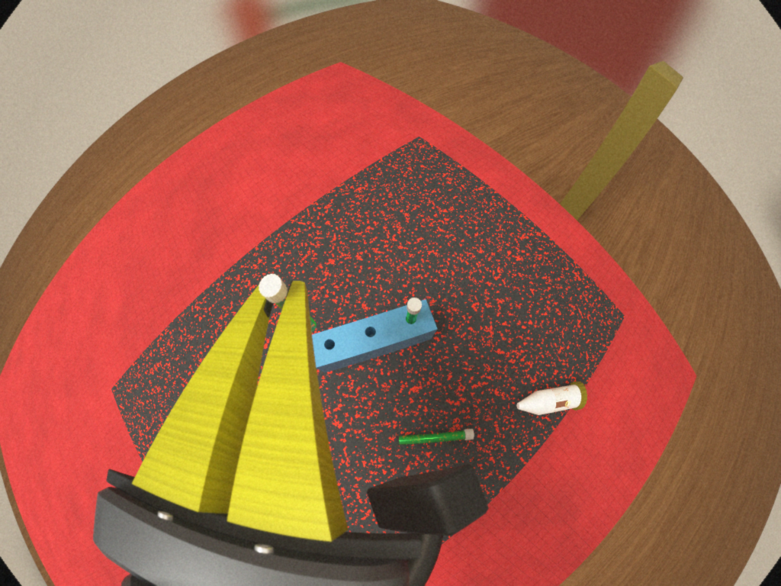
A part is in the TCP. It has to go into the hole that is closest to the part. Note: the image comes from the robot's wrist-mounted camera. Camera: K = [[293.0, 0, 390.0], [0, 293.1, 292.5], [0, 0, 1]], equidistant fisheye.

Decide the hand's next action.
It's lined up and straight, so push it straight in.

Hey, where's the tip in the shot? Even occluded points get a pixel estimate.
[310, 326]

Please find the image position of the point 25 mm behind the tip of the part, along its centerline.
[298, 314]

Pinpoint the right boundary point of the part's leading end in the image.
[316, 326]

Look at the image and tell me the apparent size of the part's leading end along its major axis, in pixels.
12

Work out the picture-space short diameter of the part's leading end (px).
11

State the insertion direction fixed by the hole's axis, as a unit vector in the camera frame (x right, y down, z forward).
[0.00, 0.36, 0.93]

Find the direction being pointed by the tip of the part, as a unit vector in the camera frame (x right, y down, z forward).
[0.00, 0.36, 0.93]

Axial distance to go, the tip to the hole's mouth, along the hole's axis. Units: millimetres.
Can't tell exactly at this size: about 39 to 64 mm. A closer look would help.

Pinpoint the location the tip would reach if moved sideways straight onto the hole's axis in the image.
[310, 326]

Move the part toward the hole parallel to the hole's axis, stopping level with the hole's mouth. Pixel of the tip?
[329, 344]
